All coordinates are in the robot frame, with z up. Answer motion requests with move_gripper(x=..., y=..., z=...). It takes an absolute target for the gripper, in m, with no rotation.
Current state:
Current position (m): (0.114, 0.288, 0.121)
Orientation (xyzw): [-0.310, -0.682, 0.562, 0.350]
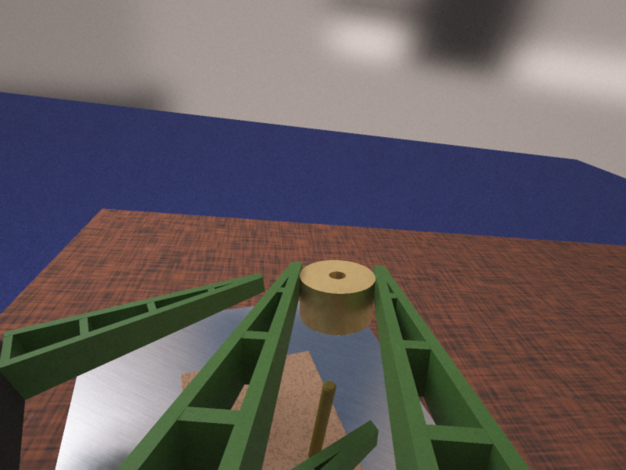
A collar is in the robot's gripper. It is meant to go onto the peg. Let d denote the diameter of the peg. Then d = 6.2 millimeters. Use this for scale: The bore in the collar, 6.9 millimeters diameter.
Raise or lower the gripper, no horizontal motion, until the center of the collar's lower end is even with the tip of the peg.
move_gripper(x=0.114, y=0.288, z=0.084)
